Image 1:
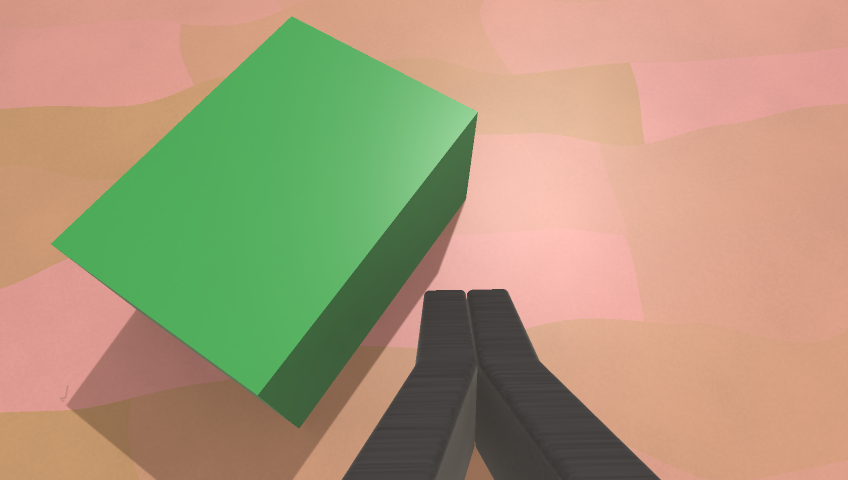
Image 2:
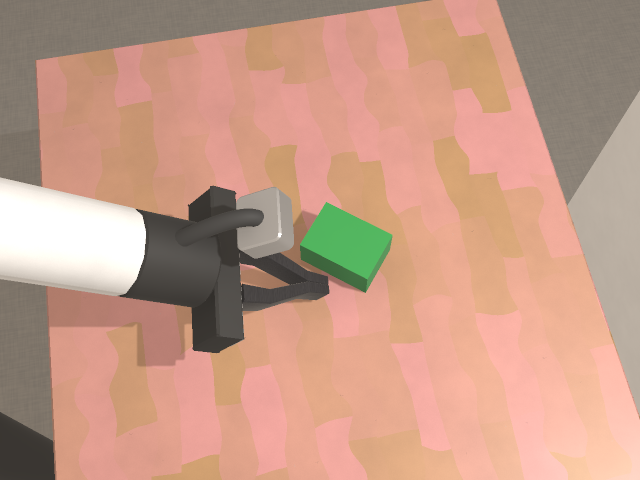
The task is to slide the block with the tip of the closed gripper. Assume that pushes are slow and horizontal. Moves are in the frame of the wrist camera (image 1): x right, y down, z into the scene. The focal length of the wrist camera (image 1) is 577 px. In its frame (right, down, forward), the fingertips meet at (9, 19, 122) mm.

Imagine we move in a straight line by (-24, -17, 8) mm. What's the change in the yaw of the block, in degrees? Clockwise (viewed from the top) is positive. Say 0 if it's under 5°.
0
